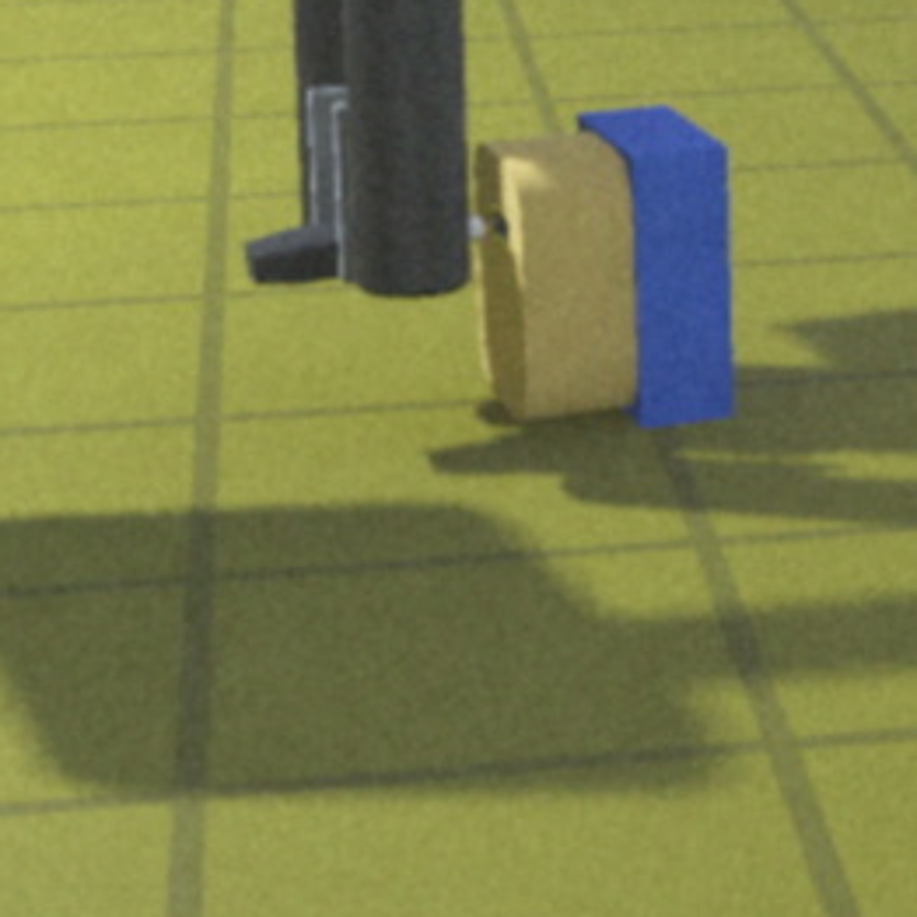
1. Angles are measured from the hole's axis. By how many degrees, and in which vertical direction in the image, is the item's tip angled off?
3° up

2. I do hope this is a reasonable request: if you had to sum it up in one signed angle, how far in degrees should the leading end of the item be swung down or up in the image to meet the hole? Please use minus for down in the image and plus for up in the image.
-3°

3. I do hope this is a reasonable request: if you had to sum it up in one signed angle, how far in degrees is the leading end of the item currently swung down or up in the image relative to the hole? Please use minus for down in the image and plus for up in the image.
+3°
